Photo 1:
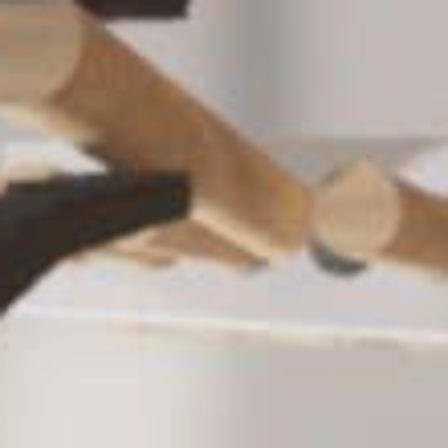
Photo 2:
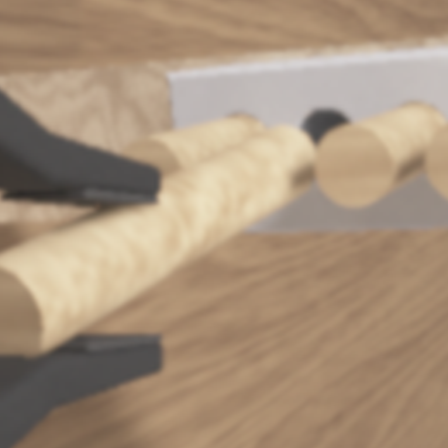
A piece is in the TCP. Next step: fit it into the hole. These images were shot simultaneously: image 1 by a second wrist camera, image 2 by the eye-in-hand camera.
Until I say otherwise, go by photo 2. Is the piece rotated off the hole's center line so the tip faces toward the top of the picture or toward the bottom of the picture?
up
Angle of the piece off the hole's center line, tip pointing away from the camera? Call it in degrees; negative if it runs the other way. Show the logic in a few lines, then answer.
If it were straight, the piece would be seen about 21° from end-on
It's seen about 28° from end-on
Its back end leans 28 - 21 = 7° further from the camera, so its tip points nearer to the camera
Answer: -7
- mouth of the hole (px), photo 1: [344, 237]
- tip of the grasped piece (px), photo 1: [278, 216]
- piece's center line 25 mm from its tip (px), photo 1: [220, 178]
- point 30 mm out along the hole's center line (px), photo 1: [271, 217]
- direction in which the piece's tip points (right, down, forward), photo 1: [0.30, 0.27, 0.92]
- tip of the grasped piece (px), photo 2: [284, 162]
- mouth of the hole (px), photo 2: [325, 143]
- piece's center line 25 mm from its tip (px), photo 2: [218, 197]
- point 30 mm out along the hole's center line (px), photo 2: [272, 162]
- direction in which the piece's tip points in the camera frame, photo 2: [0.44, -0.32, 0.84]
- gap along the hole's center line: 25.9 mm
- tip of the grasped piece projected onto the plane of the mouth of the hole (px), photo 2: [329, 145]
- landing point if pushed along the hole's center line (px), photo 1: [341, 234]
